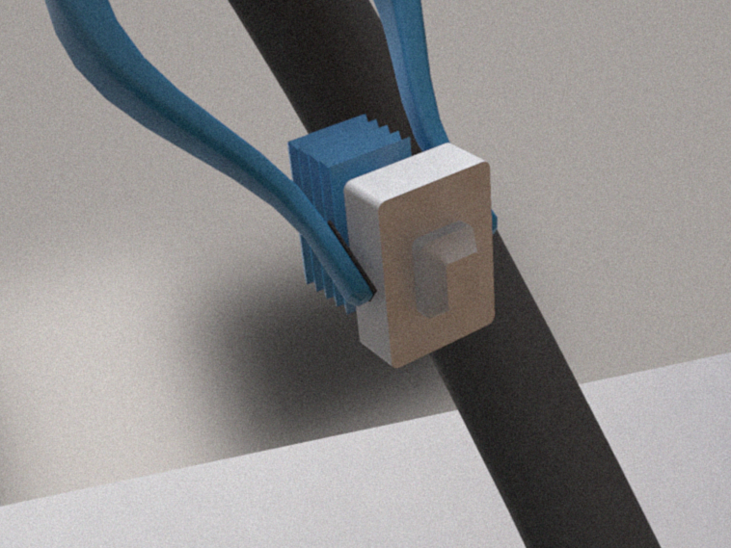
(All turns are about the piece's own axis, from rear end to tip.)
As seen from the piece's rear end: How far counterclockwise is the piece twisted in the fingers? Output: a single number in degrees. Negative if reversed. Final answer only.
5
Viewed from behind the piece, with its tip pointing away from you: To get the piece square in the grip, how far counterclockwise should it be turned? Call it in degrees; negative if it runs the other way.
-5
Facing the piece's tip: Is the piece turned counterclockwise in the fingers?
no
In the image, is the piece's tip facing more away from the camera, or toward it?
toward
